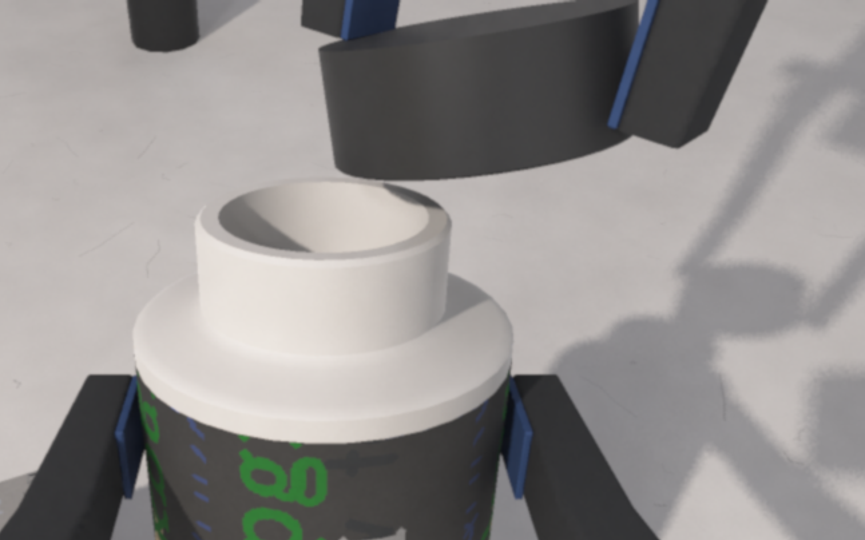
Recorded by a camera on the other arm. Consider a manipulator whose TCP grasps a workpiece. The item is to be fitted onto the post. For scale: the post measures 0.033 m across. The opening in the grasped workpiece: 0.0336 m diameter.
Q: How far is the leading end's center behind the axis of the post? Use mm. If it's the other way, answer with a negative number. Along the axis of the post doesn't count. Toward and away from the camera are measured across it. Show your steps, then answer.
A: Leading end at (481, 144), post at (323, 213)
Gap along the axis ≈ 8.8 mm
Pushed straight on, it lands at (475, 212)
Its miss has a component of 5.8 px away from the viewer
Scale that way ≈ 2.58 px/mm
Offset = 5.8 / 2.58 = 2.2 mm
So: 2.2
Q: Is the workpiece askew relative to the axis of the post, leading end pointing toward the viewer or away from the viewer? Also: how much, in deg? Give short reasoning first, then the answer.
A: Leading end at (481, 144)
10 mm back along its center line: (475, 59)
If it were straight, that would be at (489, 59)
The difference has a component of 1.4 px away from the viewer
At about 1.65 px/mm, that's 1.4 / 1.65 = 0.8 mm
Its back end leans asin(0.8 / 10) = 5° that way, so its leading end points toward the viewer
So: toward, 5 deg
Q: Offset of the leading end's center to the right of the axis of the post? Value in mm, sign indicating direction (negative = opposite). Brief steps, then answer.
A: Leading end at (481, 144), post at (323, 213)
Gap along the axis ≈ 8.8 mm
Pushed straight on, it lands at (475, 212)
Its miss has a component of 151.9 px to the right
Scale that way ≈ 7.78 px/mm
Offset = 151.9 / 7.78 = 19.5 mm
So: 19.5
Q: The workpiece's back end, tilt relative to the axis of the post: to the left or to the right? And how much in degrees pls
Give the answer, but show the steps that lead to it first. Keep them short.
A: Leading end at (481, 144)
10 mm back along its center line: (475, 59)
If it were straight, that would be at (489, 59)
The difference has a component of 13.7 px to the left
At about 8.5 px/mm, that's 13.7 / 8.5 = 1.6 mm
Its back end leans asin(1.6 / 10) = 9° that way, so its leading end points to the right
So: left, 9 deg
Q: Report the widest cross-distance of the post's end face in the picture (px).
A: 245 px
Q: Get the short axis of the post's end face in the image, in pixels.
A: 83 px
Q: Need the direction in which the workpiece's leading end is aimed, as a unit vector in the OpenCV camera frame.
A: [0.15, 0.90, 0.41]
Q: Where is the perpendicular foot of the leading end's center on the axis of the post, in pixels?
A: (323, 145)
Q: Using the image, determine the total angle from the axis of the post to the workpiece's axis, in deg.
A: 11 deg
